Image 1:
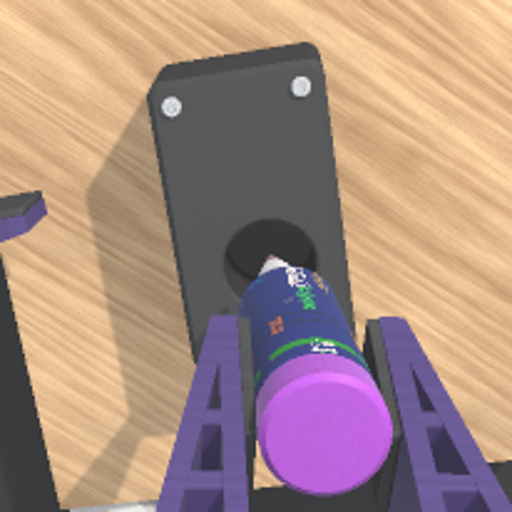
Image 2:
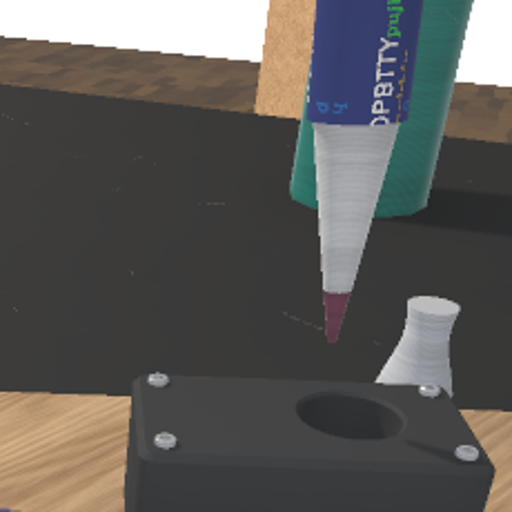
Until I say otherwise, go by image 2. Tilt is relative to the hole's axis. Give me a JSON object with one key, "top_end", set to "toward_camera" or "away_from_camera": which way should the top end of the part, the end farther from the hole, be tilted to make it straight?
{"top_end": "toward_camera"}

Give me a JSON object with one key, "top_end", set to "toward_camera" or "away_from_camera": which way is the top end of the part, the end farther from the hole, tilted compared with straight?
{"top_end": "away_from_camera"}

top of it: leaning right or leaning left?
left

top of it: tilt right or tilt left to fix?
right

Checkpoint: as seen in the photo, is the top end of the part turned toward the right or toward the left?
left

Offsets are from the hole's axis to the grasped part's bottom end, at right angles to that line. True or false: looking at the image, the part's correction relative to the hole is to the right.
True
